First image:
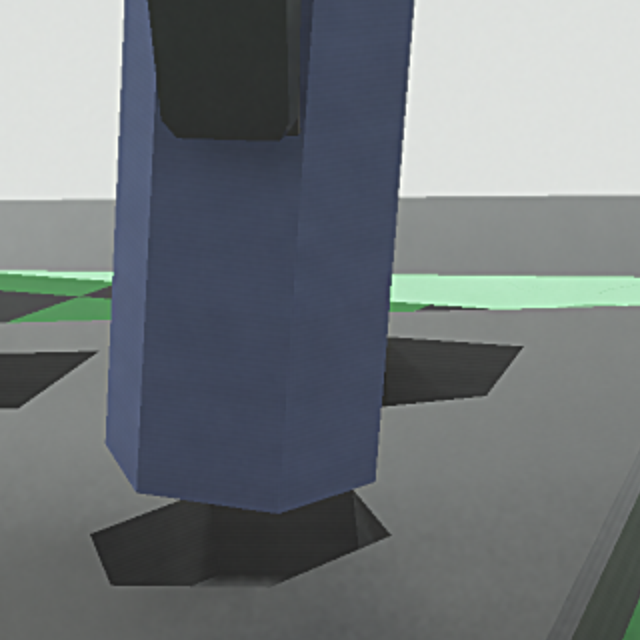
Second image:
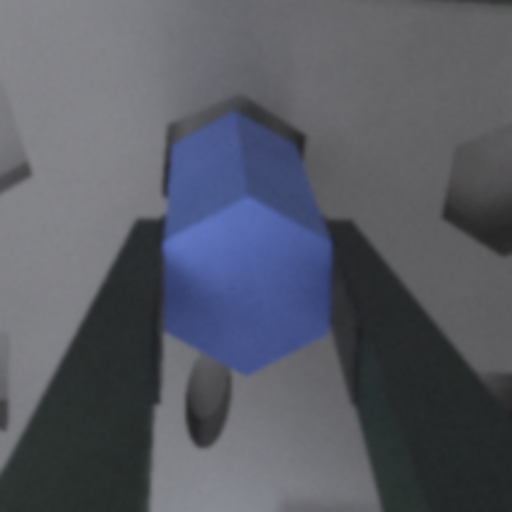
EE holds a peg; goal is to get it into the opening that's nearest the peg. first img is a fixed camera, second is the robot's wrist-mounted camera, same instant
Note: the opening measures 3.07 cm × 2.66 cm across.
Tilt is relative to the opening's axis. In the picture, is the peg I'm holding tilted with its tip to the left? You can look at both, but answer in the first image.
Yes

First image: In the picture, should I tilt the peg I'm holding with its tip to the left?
No

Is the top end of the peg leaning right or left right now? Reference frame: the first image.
Right

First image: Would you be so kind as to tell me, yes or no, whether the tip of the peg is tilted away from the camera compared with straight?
Yes

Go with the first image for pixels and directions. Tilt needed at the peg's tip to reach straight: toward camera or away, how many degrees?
Toward, 3°

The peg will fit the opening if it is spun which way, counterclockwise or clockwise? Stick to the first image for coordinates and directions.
clockwise

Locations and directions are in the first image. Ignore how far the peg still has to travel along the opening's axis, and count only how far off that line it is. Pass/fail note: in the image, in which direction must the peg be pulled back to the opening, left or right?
Left

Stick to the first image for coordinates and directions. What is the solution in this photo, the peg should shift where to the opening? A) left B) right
A

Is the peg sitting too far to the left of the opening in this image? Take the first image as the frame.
No
